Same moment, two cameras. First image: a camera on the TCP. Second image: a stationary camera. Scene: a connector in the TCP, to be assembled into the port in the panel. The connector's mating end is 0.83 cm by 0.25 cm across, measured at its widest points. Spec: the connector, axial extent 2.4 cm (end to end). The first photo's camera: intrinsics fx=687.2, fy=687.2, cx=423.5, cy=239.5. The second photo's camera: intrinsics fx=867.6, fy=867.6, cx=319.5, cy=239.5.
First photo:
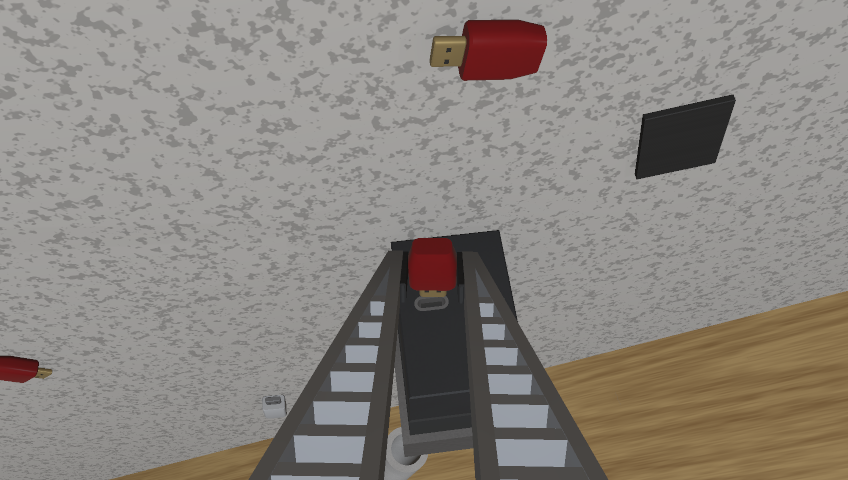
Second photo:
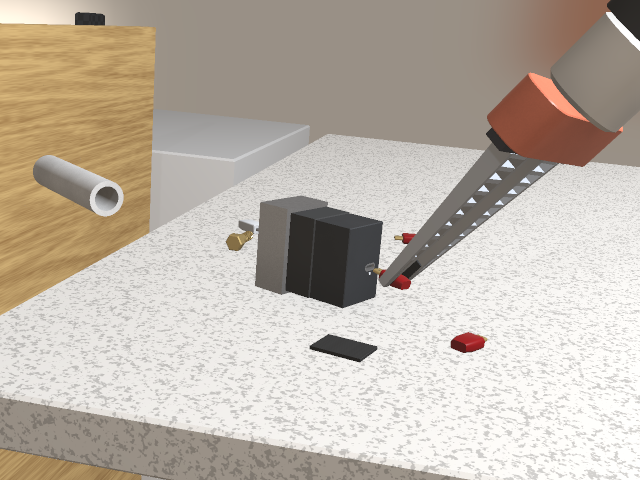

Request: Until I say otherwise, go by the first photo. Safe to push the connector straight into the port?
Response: No. Tilt the connector's tail end 10 degrees to the near side, pivoting on its tip. Roll it 8 degrees counterclockwise, as seen from its tail end. Move the connector 1 mm to the near side. Then guide it straight in.
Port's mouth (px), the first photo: x=431, y=302
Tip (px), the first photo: x=432, y=293
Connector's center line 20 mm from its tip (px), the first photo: x=432, y=255
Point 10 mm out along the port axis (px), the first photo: x=431, y=290
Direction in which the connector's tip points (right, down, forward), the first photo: [0.02, 0.61, 0.79]
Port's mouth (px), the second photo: x=369, y=267
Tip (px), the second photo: x=376, y=269
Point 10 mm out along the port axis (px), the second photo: x=382, y=270
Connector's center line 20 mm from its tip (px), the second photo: x=400, y=282
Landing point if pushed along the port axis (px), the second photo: x=369, y=268
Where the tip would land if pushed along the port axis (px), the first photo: x=432, y=300
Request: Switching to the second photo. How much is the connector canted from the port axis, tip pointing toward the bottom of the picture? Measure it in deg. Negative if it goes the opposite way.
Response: -10
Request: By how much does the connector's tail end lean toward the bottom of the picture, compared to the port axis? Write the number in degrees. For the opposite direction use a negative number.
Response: 10
